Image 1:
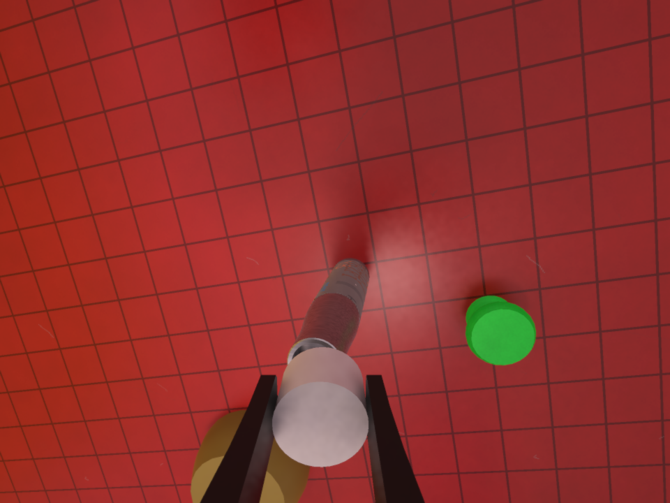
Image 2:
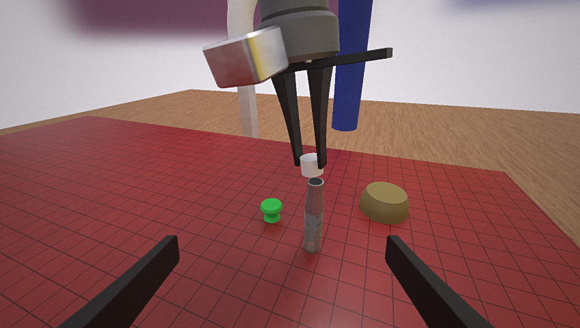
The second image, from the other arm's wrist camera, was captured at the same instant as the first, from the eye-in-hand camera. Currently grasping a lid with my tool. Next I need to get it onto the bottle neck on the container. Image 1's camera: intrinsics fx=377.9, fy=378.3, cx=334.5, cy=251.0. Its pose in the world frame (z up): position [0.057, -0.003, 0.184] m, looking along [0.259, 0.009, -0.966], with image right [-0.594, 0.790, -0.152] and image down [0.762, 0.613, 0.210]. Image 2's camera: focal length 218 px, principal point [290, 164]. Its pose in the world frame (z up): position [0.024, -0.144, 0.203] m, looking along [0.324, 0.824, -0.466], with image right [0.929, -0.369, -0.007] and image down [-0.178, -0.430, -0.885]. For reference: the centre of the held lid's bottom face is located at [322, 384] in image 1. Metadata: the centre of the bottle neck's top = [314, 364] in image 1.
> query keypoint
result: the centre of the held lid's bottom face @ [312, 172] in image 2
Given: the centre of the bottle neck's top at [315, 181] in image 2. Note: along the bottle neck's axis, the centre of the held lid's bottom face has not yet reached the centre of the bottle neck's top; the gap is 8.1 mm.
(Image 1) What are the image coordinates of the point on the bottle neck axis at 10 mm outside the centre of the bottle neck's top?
[306, 384]

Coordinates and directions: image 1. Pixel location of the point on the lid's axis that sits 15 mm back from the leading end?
[320, 422]

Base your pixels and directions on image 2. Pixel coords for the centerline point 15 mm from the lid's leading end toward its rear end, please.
[311, 158]

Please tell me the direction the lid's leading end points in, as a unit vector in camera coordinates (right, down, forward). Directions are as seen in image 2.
[0.14, 0.91, 0.39]

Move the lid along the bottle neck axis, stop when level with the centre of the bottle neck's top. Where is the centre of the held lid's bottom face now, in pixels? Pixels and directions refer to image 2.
[312, 179]

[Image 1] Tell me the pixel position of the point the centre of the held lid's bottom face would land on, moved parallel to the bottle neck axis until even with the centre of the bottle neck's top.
[328, 368]

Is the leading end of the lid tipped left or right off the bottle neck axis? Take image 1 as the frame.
left

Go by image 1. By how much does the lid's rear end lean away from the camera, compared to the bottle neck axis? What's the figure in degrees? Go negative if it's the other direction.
-3
